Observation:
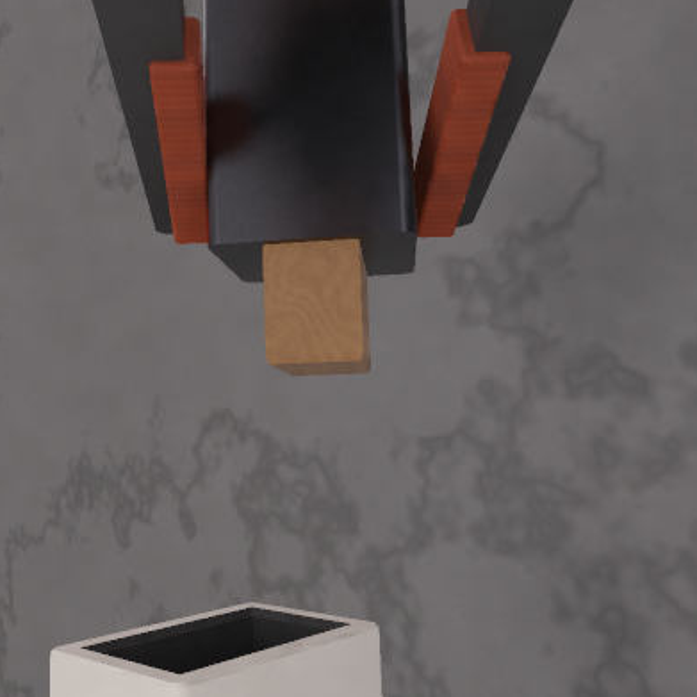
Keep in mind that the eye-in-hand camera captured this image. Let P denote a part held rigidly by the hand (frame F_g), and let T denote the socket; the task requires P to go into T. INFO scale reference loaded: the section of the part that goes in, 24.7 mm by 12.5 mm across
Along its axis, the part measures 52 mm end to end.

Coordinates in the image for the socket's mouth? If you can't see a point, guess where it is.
(221, 635)

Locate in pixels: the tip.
(323, 369)

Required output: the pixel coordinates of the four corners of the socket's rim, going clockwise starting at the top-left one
(91, 647), (252, 608), (341, 624), (180, 671)

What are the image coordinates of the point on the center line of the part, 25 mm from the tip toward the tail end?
(317, 197)

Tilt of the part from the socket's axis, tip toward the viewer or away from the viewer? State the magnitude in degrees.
0 degrees

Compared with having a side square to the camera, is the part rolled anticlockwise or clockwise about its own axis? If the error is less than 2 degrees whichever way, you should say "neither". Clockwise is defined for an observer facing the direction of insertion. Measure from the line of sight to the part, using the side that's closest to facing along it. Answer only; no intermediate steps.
clockwise

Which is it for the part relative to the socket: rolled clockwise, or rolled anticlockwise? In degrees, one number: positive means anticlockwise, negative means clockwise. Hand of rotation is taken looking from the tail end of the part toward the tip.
+33

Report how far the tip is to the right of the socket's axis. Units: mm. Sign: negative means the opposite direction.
+14

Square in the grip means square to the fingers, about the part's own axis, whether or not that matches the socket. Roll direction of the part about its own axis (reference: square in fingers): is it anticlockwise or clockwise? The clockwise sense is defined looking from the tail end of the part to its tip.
clockwise

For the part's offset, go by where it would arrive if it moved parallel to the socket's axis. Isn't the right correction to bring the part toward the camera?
Yes

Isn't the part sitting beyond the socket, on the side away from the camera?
Yes
